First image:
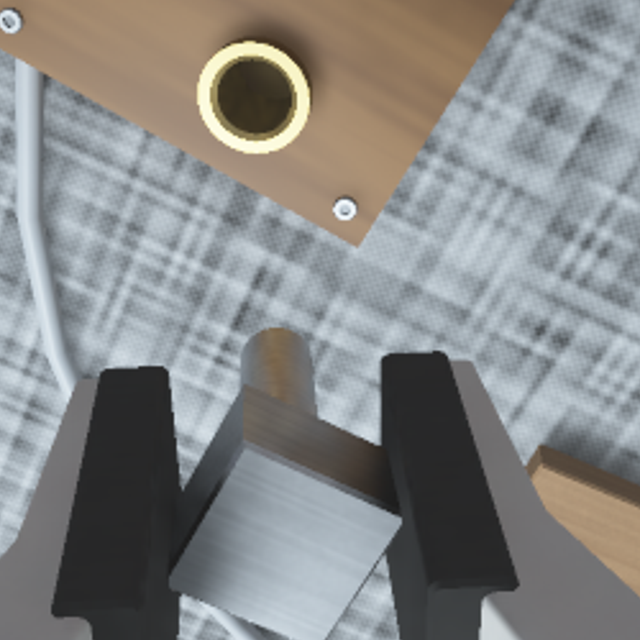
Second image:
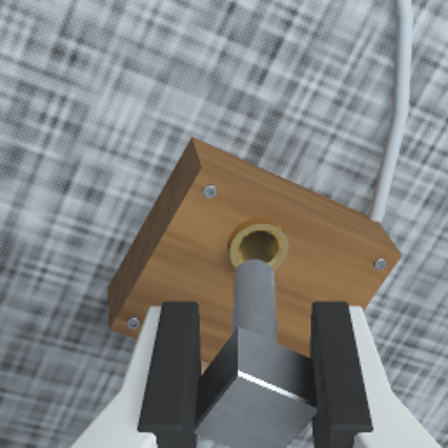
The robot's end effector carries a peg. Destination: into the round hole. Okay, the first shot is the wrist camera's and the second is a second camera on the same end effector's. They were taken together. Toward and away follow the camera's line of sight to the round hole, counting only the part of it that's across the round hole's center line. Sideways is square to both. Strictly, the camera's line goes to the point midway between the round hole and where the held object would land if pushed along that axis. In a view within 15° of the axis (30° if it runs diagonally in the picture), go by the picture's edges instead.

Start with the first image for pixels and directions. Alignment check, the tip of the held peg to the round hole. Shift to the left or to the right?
left

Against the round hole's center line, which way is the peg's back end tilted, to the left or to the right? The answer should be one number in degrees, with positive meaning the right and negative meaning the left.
8

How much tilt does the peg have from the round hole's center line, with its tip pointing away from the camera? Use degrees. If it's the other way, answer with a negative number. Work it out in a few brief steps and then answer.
Tip at (276, 357)
30 mm back along its center line: (280, 476)
If it were straight, that would be at (230, 494)
The difference has a component of 34.1 px nearer to the camera
At about 7.47 px/mm, that's 34.1 / 7.47 = 4.6 mm
Its back end leans asin(4.6 / 30) = 9° that way, so its tip points further from the camera
Final answer: 9

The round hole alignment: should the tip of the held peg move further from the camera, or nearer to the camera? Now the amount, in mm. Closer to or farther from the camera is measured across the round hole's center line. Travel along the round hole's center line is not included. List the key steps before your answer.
The first image: tip at (276, 357), round hole at (253, 99)
The second image: tip at (254, 273), round hole at (259, 250)
Let g be the gap along the axis, d the offset away from the first image's camera, and s the offset to the right in the first image
s ≈ 18.5 mm
In the first image it looks 26.6 mm out along the axis: 0.34 g + 0.93 d - 0.14 s = 26.6
In the second image it looks 4.6 mm out along the axis: 0.55 g - 0.61 d - 0.58 s = 4.6
Solving: g = 44.6 mm, d = 15.1 mm
Final answer: nearer, 15.1 mm
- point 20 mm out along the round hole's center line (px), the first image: (227, 139)
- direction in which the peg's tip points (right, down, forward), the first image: [-0.04, -0.38, 0.92]
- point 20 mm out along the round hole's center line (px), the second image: (273, 287)
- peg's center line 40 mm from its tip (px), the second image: (255, 404)
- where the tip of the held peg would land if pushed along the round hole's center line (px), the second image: (224, 189)
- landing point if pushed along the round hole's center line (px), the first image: (320, 225)

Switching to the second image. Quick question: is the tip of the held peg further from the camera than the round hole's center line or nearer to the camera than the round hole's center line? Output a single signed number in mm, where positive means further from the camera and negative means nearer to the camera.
-23.6

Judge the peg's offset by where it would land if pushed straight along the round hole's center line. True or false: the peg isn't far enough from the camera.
True
